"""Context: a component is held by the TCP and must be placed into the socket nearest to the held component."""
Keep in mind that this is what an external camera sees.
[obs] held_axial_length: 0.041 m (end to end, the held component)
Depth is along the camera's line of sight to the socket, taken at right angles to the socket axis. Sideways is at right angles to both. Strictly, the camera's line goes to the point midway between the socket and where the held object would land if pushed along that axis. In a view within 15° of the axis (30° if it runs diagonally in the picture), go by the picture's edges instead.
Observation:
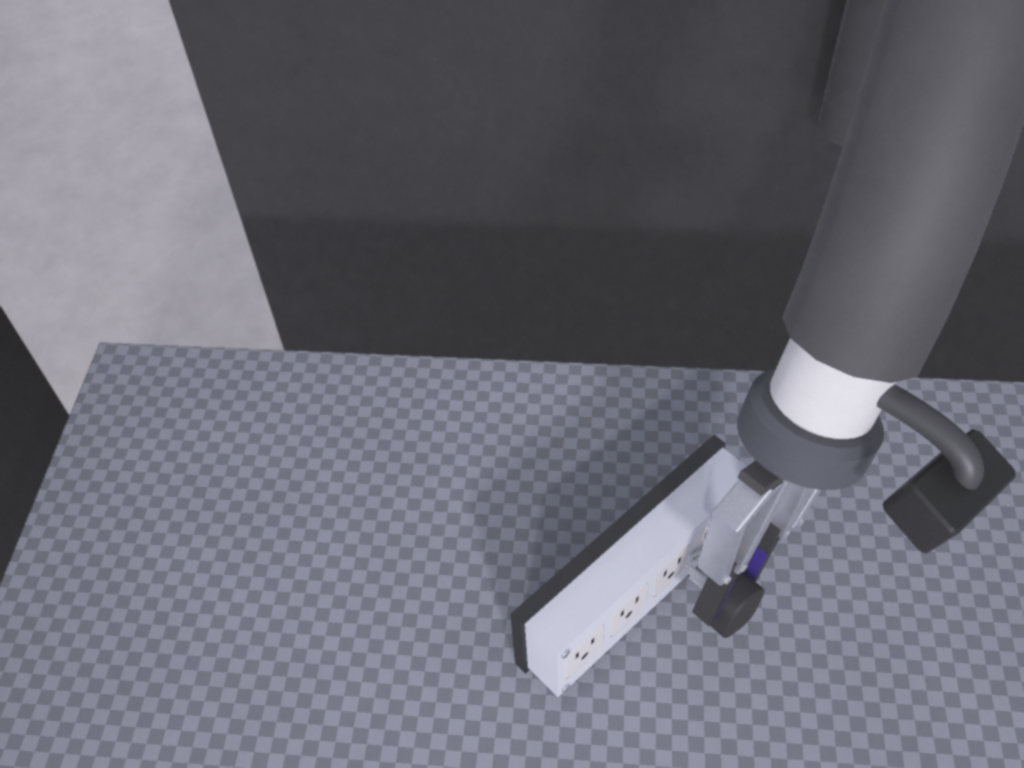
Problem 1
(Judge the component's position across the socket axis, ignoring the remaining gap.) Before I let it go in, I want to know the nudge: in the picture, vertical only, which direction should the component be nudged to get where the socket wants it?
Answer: Down
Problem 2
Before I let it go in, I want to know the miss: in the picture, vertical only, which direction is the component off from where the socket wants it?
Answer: Up
